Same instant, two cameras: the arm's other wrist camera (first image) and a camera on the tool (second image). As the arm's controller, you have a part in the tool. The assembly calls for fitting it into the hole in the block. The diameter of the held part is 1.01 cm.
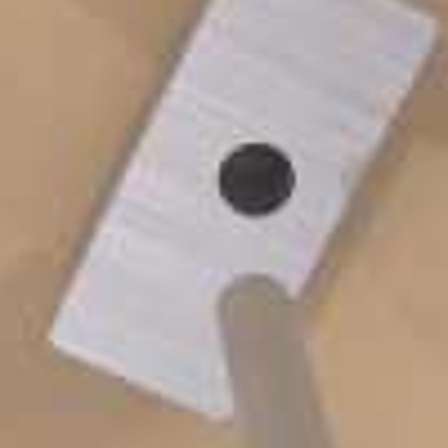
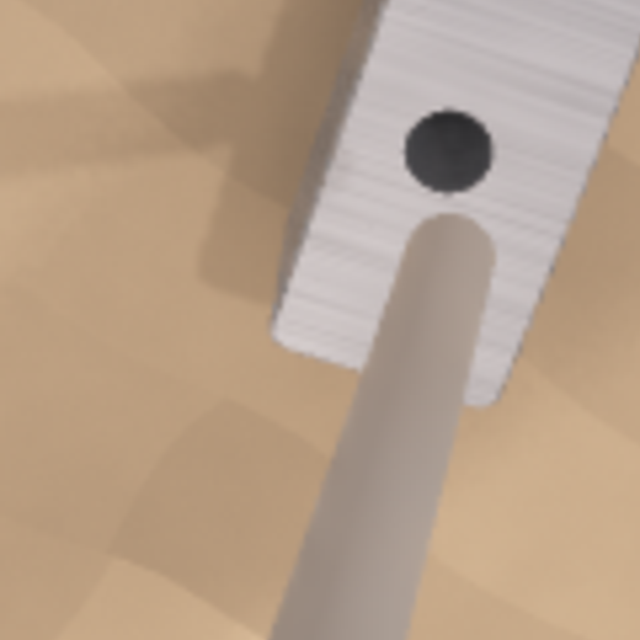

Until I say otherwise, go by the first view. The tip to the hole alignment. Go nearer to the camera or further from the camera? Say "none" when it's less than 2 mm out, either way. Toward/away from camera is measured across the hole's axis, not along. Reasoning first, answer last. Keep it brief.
The first view: tip at (254, 308), hole at (256, 180)
The second view: tip at (450, 256), hole at (448, 152)
Let g be the gap along the axis, d the offset away from the first view's camera, and s the offset to the right in the first view
s ≈ -1.1 mm
In the first view it looks 16.5 mm out along the axis: 0.26 g + 0.97 d + 0.01 s = 16.5
In the second view it looks 11.5 mm out along the axis: 0.37 g - 0.92 d + 0.16 s = 11.5
Solving: g = 44.3 mm, d = 5.1 mm
Final answer: nearer

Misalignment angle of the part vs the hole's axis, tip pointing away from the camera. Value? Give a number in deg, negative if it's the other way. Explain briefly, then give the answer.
Tip at (254, 308)
30 mm back along its center line: (280, 415)
If it were straight, that would be at (258, 393)
The difference has a component of 23.6 px further from the camera
At about 8.11 px/mm, that's 23.6 / 8.11 = 2.9 mm
Its back end leans asin(2.9 / 30) = 6° that way, so its tip points nearer to the camera
Final answer: -6

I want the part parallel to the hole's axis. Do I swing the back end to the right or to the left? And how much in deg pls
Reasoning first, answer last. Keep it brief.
Tip at (254, 308)
30 mm back along its center line: (280, 415)
If it were straight, that would be at (258, 393)
The difference has a component of 21.4 px to the right
At about 8.73 px/mm, that's 21.4 / 8.73 = 2.5 mm
Its back end leans asin(2.5 / 30) = 5° that way, so its tip points to the left
Final answer: left, 5°

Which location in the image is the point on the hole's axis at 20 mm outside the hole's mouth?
(258, 216)

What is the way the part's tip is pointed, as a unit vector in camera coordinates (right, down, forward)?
[-0.17, -0.49, 0.85]

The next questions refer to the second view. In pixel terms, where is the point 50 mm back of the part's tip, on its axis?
(396, 442)

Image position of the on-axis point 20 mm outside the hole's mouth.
(448, 213)

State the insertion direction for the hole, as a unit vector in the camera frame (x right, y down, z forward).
[0.09, -0.46, 0.89]

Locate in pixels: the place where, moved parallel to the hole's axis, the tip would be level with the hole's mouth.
(450, 113)

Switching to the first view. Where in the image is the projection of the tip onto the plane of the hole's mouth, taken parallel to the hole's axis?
(250, 213)

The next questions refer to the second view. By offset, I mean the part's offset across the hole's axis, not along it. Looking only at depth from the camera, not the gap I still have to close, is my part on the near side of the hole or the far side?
It's on the near side.

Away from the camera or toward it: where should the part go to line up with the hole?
Away from it

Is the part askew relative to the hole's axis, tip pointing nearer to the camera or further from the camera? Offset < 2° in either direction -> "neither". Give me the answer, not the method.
further

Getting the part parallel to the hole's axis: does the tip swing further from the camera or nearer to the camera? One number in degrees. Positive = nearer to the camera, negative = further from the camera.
5
